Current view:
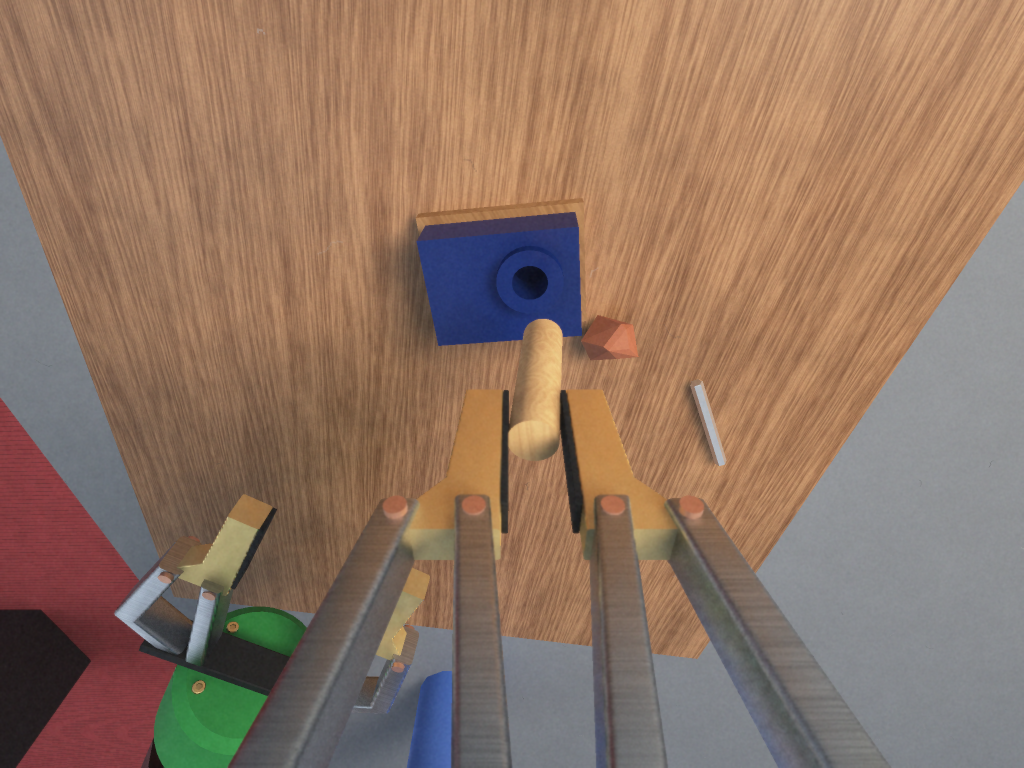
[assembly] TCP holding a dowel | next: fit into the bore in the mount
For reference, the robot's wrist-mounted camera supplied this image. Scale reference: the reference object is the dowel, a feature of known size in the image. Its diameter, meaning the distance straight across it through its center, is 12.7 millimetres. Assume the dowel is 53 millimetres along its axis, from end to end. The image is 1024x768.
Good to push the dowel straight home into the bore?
No. Swing the dowel's tail end 3° right, pivoting on its tip. Move the dowel 4.4 mm left and 6.1 mm closer to the camera. Then push it straight in.
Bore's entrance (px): (529, 283)
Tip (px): (542, 336)
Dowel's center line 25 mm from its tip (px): (538, 378)
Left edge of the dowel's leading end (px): (523, 335)
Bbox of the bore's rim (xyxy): [511, 265, 547, 299]
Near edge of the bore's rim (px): (529, 265)
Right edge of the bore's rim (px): (547, 282)
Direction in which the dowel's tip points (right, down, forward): [0.10, -0.56, 0.82]
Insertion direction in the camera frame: [0.04, -0.56, 0.83]
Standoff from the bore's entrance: 29.2 mm
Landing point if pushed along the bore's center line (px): (541, 298)
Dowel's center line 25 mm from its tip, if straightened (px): (544, 378)
